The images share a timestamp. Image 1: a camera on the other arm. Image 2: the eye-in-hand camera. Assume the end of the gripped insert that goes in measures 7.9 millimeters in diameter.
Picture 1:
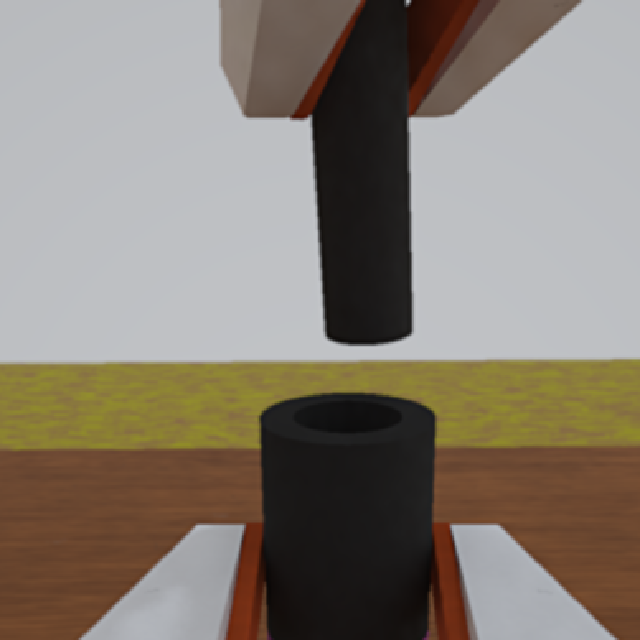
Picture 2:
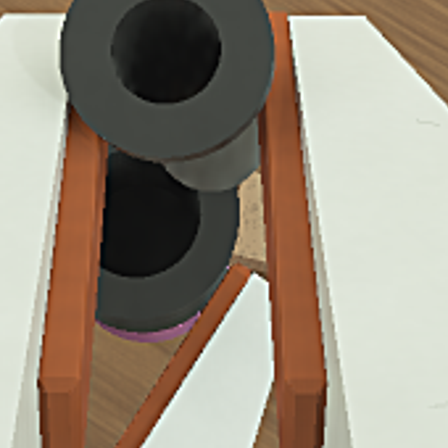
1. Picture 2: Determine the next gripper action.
Tilt the gripped insert's tail end 5 deg right and 2 deg up in the image, pivoting on its tip. Shift the gripped insert 5 mm left and 5 mm down in the image. Then slide it straight in.
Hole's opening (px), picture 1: (347, 416)
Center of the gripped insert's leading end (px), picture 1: (369, 331)
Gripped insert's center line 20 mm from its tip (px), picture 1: (358, 87)
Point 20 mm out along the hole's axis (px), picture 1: (347, 165)
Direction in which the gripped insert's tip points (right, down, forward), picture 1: [0.06, 0.89, 0.45]
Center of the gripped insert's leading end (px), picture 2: (212, 133)
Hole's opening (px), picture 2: (136, 212)
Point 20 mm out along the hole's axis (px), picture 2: (126, 169)
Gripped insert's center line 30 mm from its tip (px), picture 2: (168, 54)
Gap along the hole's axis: 6 mm
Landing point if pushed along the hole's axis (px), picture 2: (210, 147)
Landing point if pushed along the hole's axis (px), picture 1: (368, 394)

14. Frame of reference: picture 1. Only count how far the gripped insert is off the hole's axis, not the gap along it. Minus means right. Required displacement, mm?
2 mm

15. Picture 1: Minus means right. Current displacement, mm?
-2 mm

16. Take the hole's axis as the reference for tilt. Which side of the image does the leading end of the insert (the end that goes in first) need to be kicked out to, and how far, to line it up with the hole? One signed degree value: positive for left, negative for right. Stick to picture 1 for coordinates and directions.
3°
